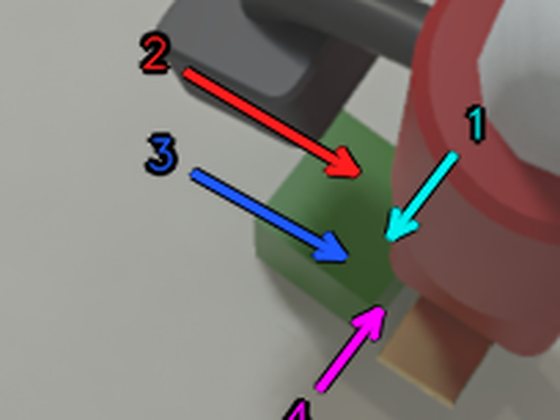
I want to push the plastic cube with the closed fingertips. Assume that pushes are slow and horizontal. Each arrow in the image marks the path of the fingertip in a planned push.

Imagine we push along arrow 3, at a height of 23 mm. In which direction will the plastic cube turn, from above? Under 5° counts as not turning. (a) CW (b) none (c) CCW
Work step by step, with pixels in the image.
The push goes from [195, 174] to [341, 256].
In the image, it goes mostly right.
The center of mass is at [353, 225].
The push's line passes below the center of mass.
Pushing right, below the center of mass, turns it counterclockwise.
Answer: c
